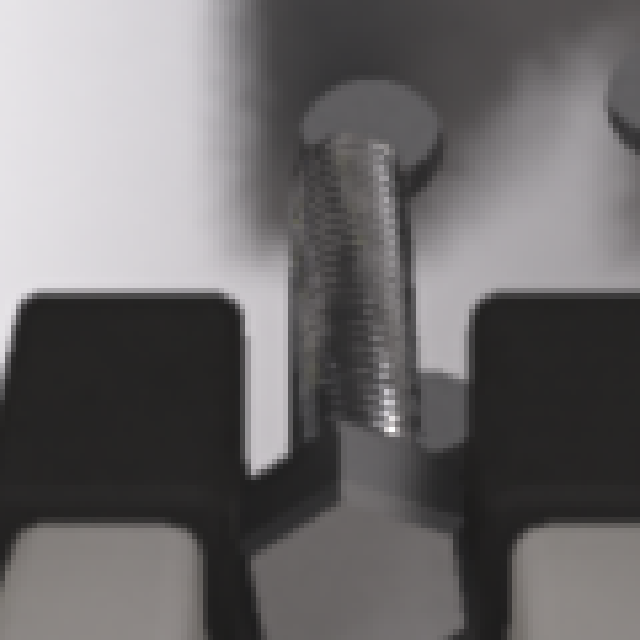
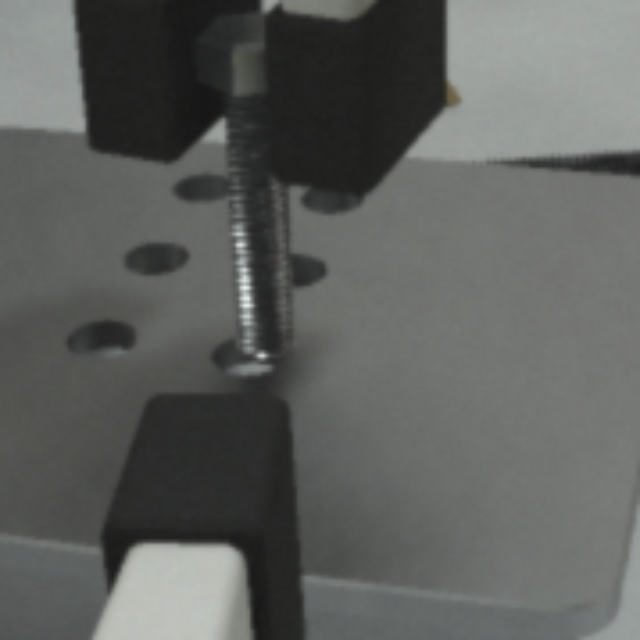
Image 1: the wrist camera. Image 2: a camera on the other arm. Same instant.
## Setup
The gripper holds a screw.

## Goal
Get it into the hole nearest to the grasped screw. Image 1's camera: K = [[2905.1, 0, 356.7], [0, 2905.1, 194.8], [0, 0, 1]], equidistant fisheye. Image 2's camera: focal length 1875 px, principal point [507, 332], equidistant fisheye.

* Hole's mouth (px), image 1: [371, 145]
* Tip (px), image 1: [349, 181]
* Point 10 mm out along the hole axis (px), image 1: [372, 241]
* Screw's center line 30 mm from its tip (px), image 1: [357, 546]
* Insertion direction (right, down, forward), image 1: [0.00, -0.46, 0.89]
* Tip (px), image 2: [266, 344]
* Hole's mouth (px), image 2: [248, 354]
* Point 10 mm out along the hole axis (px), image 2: [242, 266]
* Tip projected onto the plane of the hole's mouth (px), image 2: [266, 347]
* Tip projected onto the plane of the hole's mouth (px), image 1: [349, 178]

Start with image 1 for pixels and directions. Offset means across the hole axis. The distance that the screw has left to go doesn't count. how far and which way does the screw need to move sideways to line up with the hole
1.1 mm right

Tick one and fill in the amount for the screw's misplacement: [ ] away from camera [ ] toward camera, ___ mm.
Away from camera, 1.8 mm

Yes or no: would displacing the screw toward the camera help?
Yes

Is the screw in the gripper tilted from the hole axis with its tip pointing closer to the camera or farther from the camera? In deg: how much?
Closer, 3 degrees

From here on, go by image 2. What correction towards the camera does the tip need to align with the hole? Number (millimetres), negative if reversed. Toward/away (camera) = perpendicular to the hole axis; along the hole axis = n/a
1.1

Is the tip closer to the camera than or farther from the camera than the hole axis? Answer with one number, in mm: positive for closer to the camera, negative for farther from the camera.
-1.1
